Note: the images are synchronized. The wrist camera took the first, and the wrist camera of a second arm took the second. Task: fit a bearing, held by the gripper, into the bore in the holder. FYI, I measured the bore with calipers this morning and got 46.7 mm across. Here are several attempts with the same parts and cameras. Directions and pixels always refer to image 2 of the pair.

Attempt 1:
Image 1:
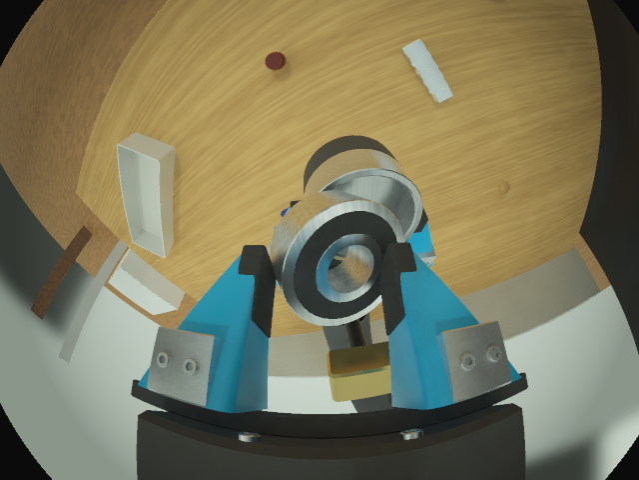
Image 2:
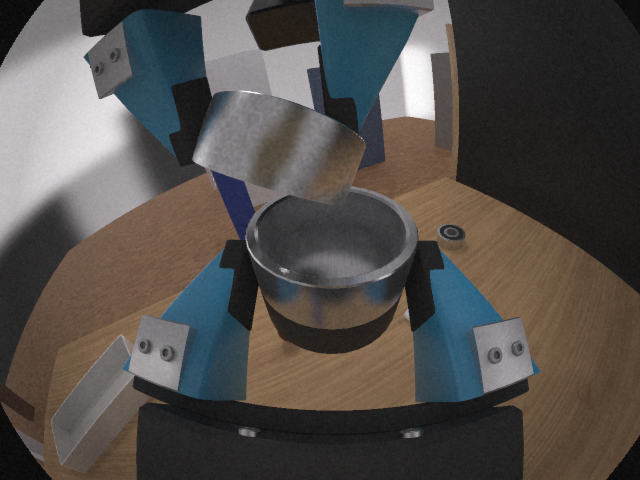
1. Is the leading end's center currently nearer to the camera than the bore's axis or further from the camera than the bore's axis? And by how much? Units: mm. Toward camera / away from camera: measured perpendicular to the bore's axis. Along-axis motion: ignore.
4 mm further

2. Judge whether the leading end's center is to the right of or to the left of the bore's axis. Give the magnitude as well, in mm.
18 mm left

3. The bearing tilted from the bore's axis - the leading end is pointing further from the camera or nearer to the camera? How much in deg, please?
19° nearer
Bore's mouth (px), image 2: [332, 220]
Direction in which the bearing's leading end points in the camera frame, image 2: [-0.34, 0.91, 0.24]
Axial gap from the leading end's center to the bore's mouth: 14 mm

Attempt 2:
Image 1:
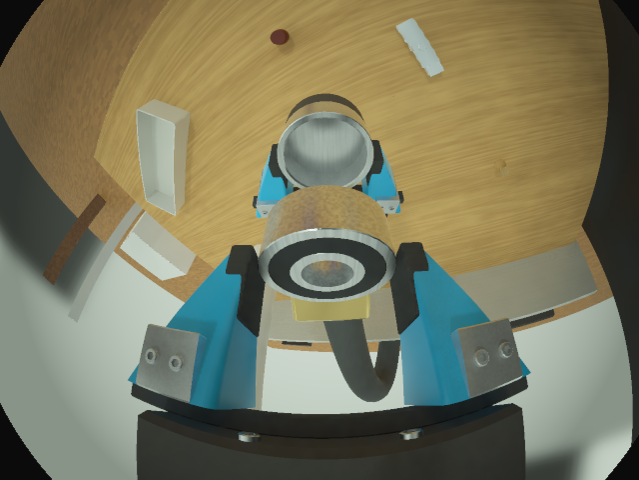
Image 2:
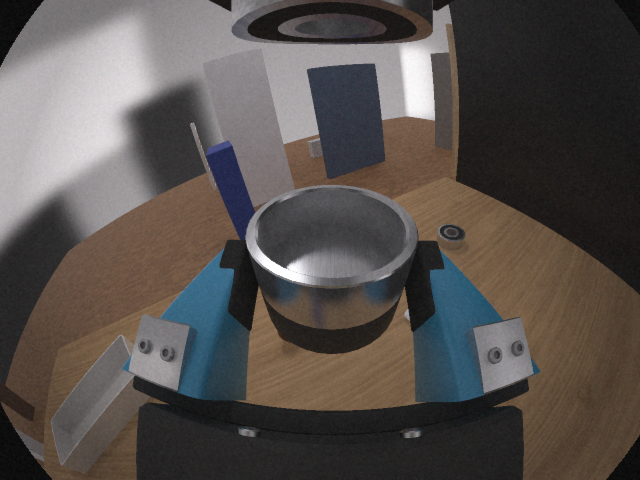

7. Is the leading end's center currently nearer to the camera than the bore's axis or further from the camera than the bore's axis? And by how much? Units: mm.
0 mm

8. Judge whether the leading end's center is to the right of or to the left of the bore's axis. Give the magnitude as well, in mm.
0 mm

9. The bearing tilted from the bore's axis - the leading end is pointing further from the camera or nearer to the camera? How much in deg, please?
0°
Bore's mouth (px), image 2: [332, 220]
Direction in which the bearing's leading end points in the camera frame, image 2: [0.00, 0.80, 0.60]
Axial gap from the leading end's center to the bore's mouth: 55 mm

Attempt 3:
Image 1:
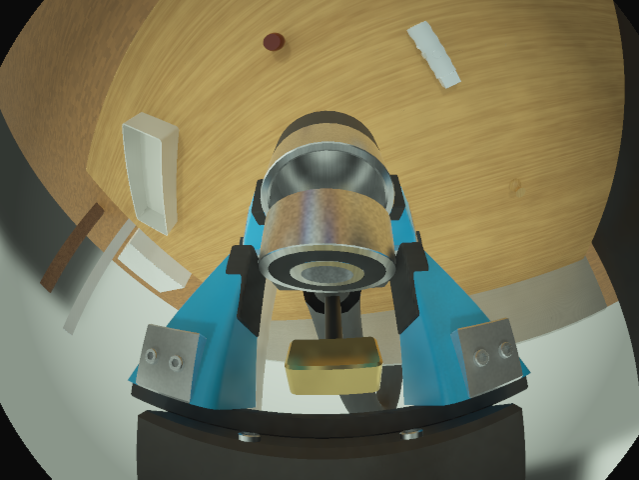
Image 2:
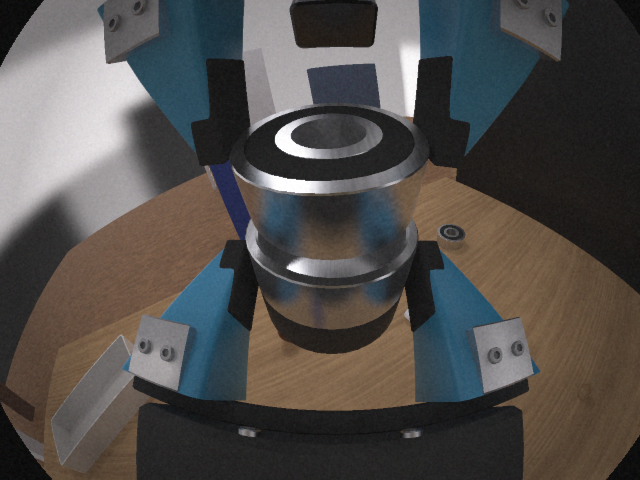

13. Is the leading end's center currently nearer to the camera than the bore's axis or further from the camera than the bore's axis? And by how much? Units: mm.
2 mm nearer

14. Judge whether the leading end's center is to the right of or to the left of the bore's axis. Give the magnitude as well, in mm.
0 mm

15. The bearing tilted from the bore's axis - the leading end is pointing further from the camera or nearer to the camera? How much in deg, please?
13° further
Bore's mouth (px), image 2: [332, 220]
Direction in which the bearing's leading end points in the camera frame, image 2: [0.05, 0.64, 0.77]
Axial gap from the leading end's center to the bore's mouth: 12 mm
